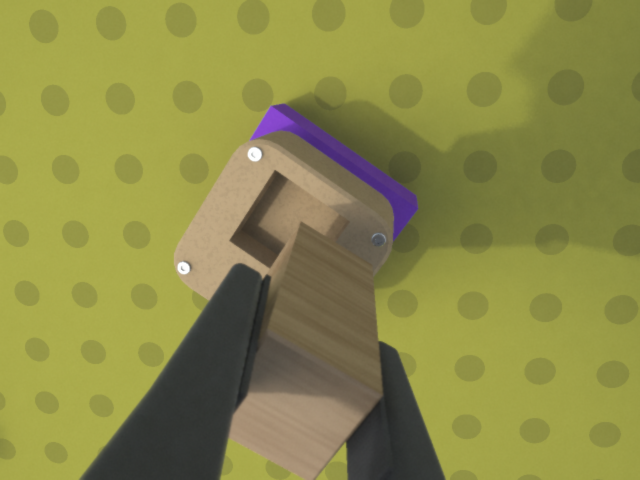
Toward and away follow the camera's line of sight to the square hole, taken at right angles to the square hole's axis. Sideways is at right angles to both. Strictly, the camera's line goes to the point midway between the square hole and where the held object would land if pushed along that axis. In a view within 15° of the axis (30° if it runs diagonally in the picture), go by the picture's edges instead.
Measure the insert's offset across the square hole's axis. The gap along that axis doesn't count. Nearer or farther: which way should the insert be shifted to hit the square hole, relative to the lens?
Nearer
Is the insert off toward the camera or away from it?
away
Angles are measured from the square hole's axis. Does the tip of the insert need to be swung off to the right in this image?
Yes.
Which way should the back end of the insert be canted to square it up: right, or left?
It should be canted left.
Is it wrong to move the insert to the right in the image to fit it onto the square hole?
Yes
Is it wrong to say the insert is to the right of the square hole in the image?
No
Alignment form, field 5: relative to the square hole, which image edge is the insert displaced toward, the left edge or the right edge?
Right edge
